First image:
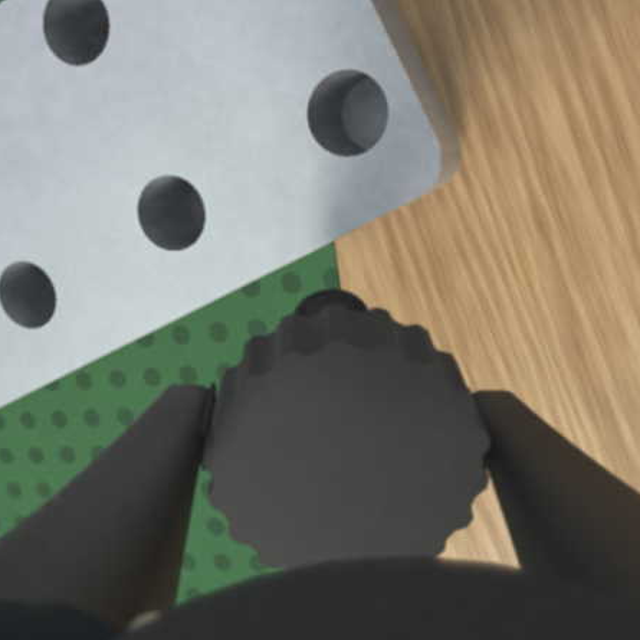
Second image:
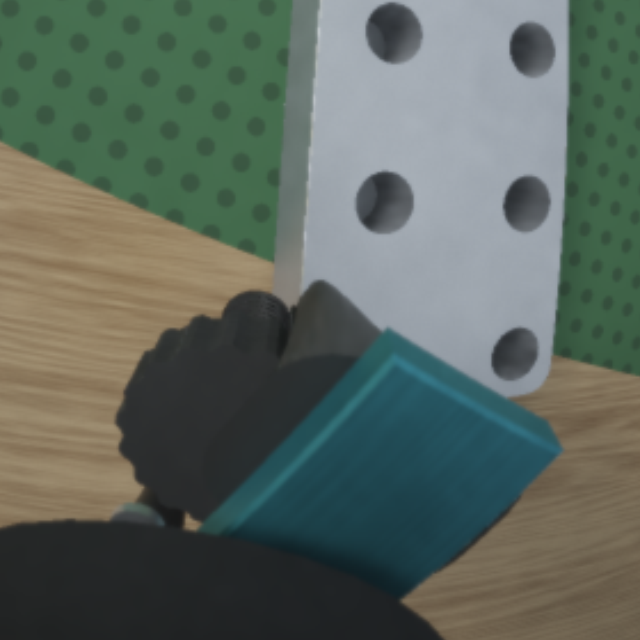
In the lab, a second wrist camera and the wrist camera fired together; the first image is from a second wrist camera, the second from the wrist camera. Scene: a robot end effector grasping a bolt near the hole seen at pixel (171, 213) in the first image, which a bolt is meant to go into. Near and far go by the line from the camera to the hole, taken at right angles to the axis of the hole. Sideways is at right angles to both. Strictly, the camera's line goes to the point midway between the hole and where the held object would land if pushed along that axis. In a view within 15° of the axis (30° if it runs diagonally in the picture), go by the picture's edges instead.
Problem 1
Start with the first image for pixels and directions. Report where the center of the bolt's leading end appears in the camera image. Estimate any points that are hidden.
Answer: (332, 325)

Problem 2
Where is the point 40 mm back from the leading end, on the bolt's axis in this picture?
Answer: (343, 436)

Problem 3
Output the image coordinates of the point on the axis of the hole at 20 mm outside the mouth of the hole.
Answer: (122, 225)

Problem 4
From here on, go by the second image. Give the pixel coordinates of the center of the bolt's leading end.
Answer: (256, 320)

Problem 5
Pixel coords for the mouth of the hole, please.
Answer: (385, 202)

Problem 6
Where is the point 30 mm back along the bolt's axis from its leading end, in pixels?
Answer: (243, 387)

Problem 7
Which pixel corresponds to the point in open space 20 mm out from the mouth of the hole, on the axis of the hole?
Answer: (419, 209)

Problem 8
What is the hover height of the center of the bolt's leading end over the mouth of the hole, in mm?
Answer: 14.0 mm

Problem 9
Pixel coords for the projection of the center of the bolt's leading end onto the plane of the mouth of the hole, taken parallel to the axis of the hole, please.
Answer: (244, 306)

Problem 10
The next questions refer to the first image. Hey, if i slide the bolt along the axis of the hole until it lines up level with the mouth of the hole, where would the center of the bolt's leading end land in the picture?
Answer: (350, 309)

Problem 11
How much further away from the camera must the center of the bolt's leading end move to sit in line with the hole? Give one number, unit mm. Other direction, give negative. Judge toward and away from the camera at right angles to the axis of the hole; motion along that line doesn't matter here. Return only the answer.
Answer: 28.5

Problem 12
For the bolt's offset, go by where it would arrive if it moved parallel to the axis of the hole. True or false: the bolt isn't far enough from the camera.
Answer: True

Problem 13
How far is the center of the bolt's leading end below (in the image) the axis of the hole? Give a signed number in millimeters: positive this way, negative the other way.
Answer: 33.8

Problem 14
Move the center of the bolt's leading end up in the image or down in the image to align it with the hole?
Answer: up

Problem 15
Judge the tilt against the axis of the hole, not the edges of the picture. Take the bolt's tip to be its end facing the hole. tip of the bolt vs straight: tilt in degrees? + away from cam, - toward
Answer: +13.1°

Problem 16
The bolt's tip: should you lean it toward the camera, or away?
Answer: toward

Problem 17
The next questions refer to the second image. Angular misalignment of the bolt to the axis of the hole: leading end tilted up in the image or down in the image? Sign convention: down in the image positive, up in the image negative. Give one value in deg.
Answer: -17.9

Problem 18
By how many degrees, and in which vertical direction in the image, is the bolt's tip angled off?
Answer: 17.9° up

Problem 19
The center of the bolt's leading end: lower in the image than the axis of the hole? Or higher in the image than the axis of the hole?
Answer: lower

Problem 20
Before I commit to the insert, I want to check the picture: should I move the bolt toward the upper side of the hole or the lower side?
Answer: Move it toward the upper side in the picture.
